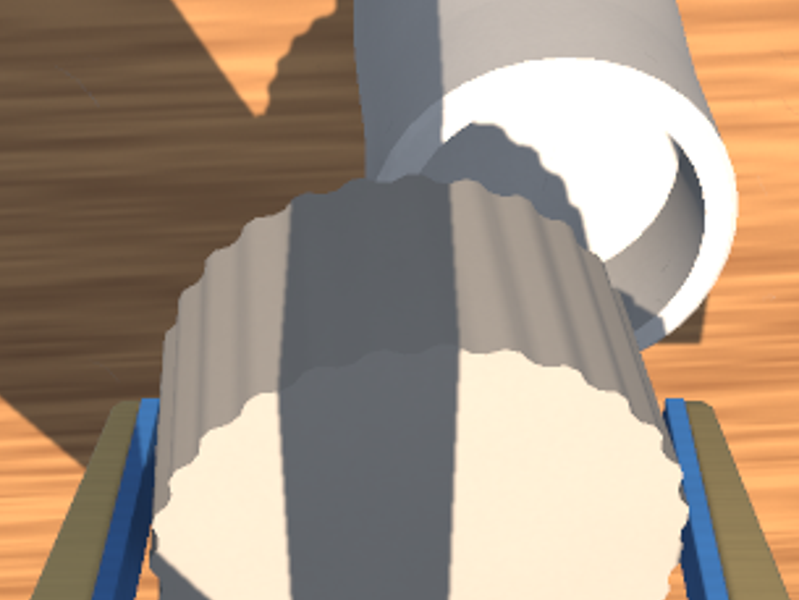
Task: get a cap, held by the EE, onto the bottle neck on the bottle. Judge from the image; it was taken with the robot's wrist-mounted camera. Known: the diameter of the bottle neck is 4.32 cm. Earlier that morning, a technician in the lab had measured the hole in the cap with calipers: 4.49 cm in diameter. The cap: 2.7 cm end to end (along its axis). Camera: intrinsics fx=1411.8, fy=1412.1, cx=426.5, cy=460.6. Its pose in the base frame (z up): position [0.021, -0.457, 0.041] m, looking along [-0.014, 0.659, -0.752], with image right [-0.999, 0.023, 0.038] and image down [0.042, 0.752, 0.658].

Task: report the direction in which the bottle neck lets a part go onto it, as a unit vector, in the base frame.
[0.00, 0.00, -1.00]
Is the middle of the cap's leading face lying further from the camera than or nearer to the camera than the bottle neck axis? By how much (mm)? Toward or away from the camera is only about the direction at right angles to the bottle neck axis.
Further, 3.4 mm
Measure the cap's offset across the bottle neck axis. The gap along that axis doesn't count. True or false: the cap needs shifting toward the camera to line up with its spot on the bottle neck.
True
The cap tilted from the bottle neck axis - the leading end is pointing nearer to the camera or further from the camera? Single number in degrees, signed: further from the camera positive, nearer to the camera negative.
-1
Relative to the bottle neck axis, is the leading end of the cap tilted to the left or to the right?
Left
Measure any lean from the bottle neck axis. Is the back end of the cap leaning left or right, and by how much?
Right, 3°
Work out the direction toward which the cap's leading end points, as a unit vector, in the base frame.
[0.06, -0.02, -1.00]
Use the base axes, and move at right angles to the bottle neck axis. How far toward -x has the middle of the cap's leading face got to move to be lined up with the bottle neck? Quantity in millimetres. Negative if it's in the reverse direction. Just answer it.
+18.5
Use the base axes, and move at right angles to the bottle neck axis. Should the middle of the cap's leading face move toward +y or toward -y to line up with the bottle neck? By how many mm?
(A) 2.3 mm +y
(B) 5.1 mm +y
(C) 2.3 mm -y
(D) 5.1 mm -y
D
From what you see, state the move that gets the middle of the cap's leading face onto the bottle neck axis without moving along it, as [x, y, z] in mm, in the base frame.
[-18.5, -5.1, 0.0]
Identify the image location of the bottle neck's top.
[552, 235]
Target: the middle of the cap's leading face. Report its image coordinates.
[398, 379]
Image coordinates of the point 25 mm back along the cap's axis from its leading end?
[421, 544]
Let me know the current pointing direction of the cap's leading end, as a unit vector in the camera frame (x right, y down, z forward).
[-0.10, -0.67, 0.74]
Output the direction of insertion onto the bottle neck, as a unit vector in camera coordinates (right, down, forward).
[-0.04, -0.66, 0.75]
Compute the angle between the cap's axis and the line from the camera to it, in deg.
39 degrees
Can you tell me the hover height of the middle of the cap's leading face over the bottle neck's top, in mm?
19.3 mm
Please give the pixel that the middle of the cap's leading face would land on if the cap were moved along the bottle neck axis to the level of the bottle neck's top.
[395, 279]
